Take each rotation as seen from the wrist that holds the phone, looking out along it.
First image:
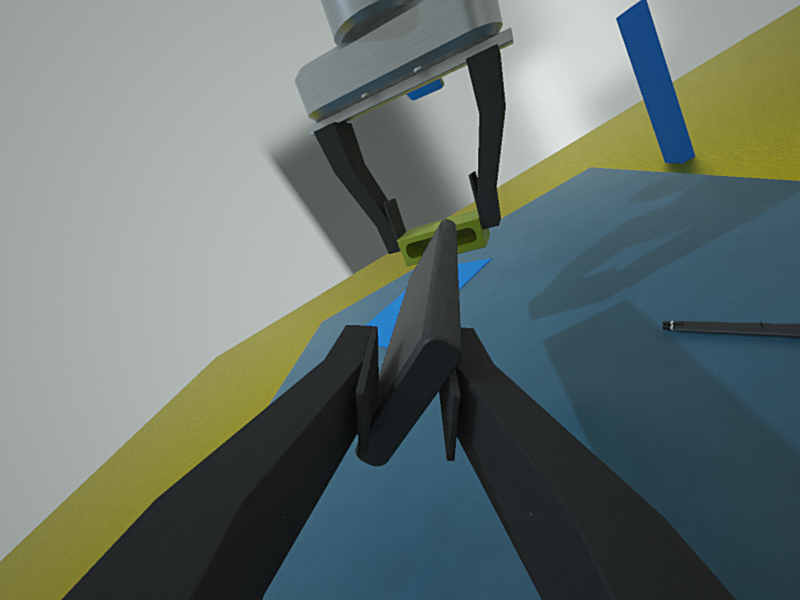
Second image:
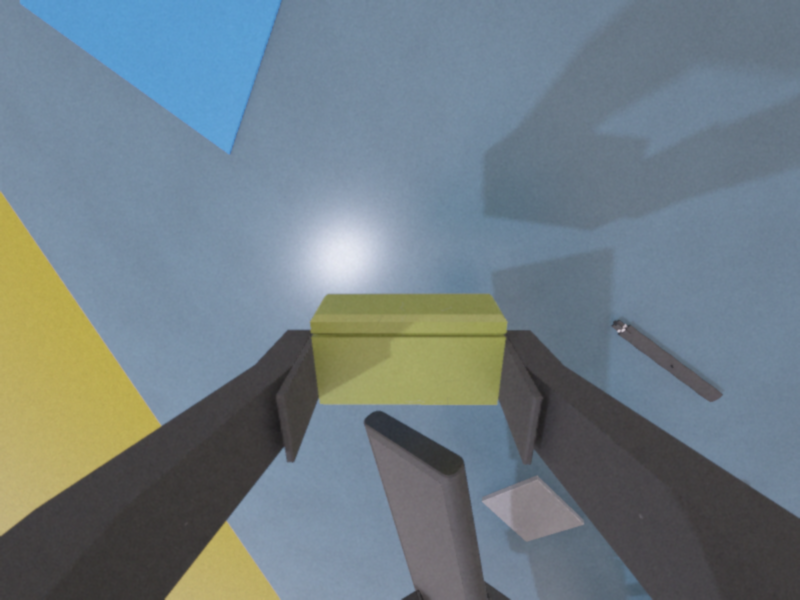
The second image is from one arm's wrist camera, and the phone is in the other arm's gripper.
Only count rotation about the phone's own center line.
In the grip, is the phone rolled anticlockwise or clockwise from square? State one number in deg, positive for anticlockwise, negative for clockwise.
-26
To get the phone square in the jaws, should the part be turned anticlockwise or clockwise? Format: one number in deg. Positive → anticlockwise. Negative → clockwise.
26
